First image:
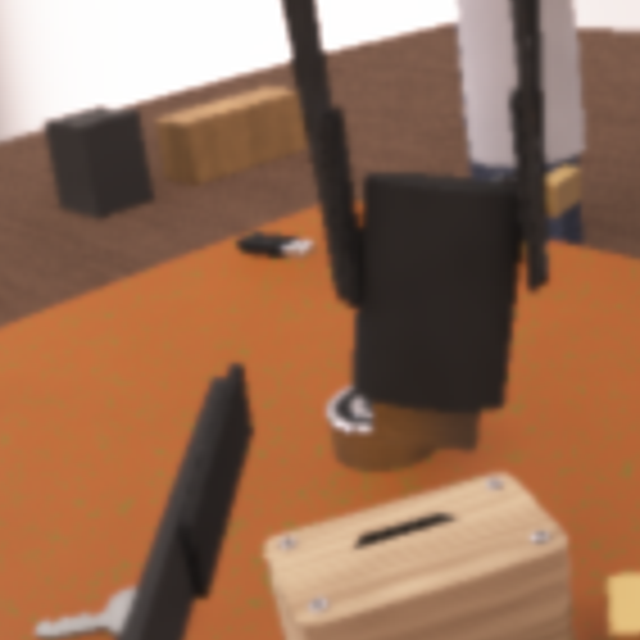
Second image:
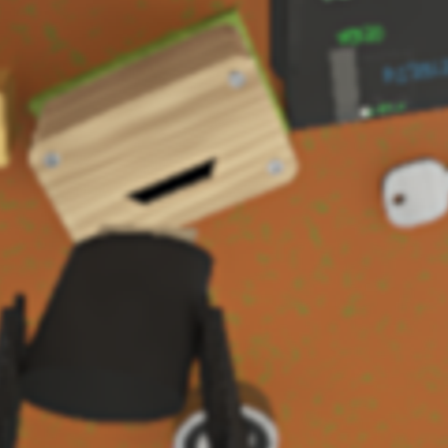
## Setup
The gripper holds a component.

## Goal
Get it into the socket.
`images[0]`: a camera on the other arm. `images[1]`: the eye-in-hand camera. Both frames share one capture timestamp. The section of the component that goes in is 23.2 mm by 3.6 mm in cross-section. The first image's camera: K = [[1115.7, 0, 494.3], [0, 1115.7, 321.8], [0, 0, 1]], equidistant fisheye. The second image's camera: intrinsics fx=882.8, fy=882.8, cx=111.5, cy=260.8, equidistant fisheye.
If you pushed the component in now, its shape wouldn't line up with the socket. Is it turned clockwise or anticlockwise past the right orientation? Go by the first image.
It's turned clockwise past it.
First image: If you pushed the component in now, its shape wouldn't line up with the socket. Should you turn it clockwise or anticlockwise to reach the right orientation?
Turn it anticlockwise.
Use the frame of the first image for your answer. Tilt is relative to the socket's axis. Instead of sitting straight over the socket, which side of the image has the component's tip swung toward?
Left
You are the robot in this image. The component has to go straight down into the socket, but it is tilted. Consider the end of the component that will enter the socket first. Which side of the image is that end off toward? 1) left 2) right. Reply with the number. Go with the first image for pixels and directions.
1
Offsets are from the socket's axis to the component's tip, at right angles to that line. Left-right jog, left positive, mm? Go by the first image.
6.9 mm
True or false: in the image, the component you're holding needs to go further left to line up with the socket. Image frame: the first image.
True
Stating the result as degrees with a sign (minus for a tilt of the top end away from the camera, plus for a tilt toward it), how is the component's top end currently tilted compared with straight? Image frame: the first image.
-2°
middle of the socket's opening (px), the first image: [404, 528]
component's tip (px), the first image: [423, 443]
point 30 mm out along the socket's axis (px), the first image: [386, 411]
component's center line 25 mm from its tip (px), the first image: [432, 336]
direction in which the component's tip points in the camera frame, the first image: [-0.10, 0.94, 0.33]
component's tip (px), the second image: [149, 231]
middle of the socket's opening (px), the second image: [173, 183]
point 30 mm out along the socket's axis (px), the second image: [179, 239]
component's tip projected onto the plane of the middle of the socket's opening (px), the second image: [148, 195]
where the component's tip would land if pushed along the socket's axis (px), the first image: [433, 519]
